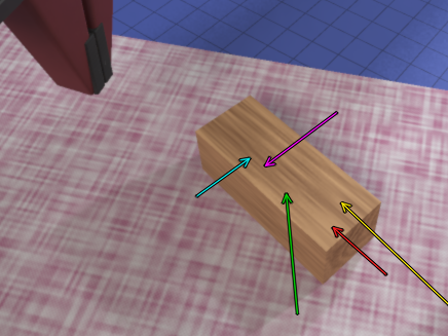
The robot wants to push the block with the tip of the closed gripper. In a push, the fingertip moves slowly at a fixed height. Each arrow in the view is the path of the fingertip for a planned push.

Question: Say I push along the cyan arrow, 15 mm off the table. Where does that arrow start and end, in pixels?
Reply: From (196, 196) to (249, 158)

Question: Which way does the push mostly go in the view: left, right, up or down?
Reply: right

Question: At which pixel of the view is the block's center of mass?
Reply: (284, 184)

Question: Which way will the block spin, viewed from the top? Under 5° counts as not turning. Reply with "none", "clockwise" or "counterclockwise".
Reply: clockwise
